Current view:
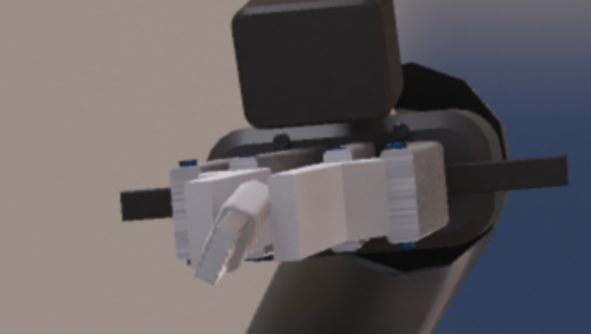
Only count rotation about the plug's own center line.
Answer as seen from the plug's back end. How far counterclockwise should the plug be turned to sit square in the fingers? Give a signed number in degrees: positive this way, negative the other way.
-31
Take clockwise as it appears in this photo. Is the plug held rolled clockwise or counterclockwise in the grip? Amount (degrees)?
Clockwise, 31°
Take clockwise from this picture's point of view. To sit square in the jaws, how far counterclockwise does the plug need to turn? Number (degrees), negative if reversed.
+31
